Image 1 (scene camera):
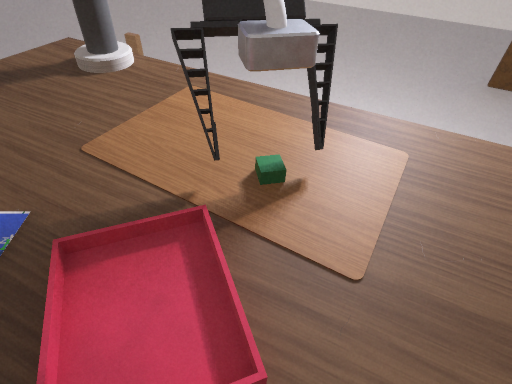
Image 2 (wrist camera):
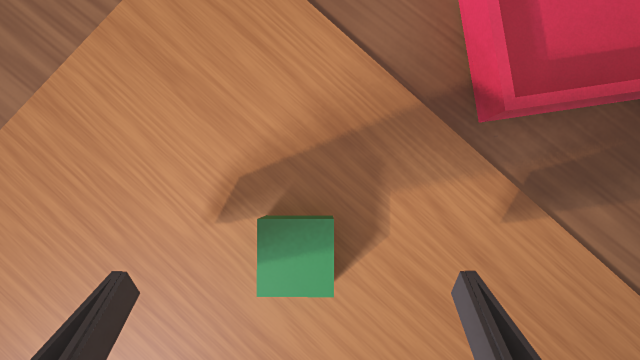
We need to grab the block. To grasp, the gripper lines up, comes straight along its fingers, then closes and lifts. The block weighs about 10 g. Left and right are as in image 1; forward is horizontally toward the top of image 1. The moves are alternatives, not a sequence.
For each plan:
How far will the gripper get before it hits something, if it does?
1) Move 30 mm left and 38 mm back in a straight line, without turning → All the way
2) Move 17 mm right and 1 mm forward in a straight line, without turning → All the way
